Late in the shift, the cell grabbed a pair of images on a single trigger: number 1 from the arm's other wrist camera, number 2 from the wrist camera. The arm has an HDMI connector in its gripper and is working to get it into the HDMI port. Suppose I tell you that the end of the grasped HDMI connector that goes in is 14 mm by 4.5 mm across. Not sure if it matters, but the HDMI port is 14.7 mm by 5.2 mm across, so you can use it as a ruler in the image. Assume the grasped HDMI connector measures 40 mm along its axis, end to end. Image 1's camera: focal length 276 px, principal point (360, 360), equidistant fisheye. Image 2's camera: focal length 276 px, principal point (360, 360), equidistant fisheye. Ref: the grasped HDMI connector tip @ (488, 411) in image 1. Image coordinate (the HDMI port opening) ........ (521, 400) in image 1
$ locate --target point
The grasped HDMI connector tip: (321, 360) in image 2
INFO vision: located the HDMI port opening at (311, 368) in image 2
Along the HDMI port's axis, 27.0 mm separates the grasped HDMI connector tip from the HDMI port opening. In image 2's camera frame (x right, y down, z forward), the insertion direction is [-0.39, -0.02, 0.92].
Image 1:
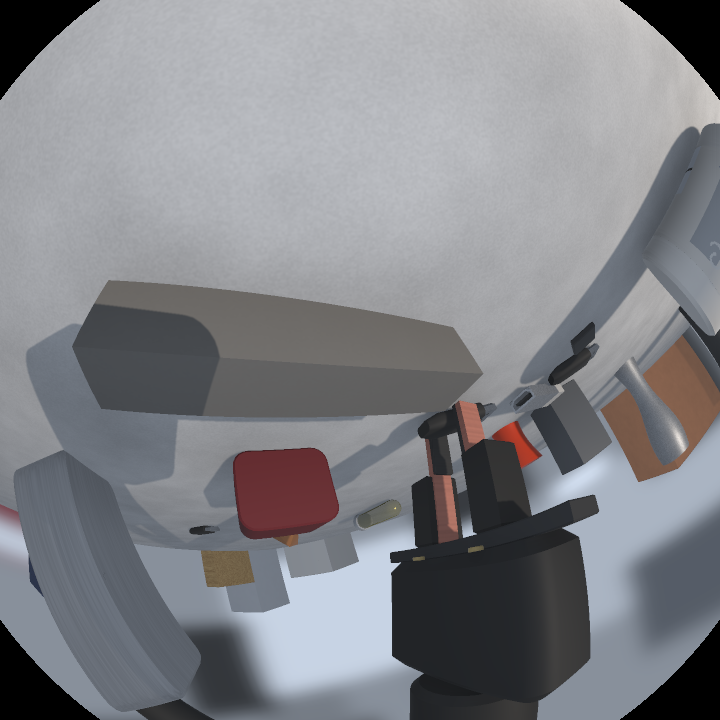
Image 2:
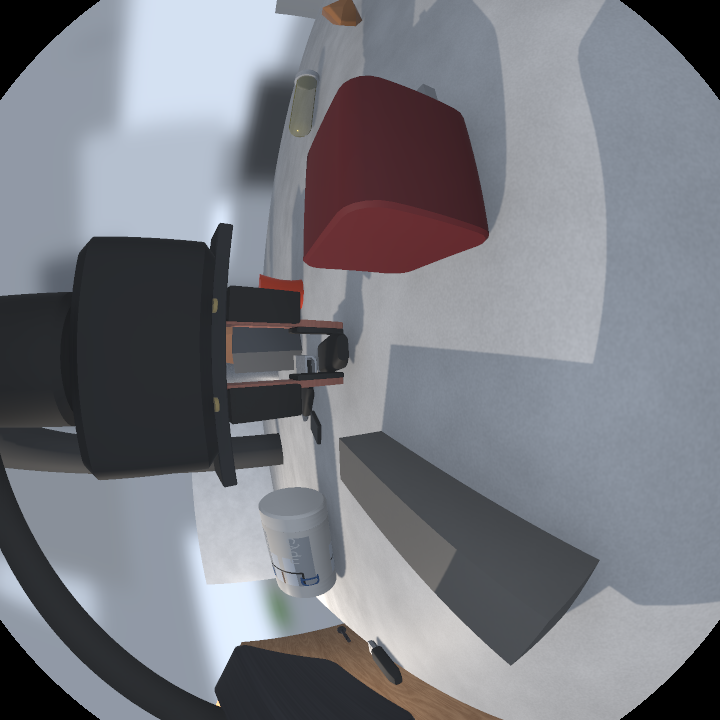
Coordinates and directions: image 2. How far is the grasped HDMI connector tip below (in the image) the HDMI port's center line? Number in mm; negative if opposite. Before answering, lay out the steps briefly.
Tip at (321, 360), HDMI port at (311, 368)
Gap along the axis ≈ 27.0 mm
Pushed straight in, it lands at (310, 359)
Its miss has a component of 9.1 px up in the image
Scale that way ≈ 1.52 px/mm
Offset = 9.1 / 1.52 = 6.0 mm
So: -6.0
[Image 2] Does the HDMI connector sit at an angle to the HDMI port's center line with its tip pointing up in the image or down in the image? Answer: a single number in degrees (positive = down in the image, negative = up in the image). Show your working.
Tip at (321, 360)
30 mm back along its center line: (336, 351)
If it were straight, that would be at (337, 361)
The difference has a component of 10.3 px up in the image
At about 2.16 px/mm, that's 10.3 / 2.16 = 4.8 mm
Its tail end leans asin(4.8 / 30) = 9° that way, so its tip points down in the image
So: +9
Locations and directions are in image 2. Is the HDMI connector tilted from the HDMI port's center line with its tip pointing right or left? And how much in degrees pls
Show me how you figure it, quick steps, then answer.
Tip at (321, 360)
30 mm back along its center line: (336, 351)
If it were straight, that would be at (337, 361)
The difference has a component of 1.4 px left
At about 2.05 px/mm, that's 1.4 / 2.05 = 0.7 mm
Its tail end leans asin(0.7 / 30) = 1° that way, so its tip points right
So: right, 1°
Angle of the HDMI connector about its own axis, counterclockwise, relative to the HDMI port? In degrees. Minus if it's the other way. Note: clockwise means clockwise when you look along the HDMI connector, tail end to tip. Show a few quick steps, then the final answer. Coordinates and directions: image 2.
Across its tip, its midline runs from (320, 348) to (321, 372)
Matched to the HDMI port, that would run from (320, 348) to (322, 372)
So it's rolled about 2° clockwise
So: -2
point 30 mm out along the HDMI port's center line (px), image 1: (491, 405)
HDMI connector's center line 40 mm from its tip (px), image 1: (423, 429)
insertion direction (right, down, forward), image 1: [0.90, 0.02, 0.44]
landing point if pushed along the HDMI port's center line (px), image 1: (515, 406)
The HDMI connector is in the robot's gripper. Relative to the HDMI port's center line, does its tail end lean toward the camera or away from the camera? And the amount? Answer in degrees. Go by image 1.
away, 8°
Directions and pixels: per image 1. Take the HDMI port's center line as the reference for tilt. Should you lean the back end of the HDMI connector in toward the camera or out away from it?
toward
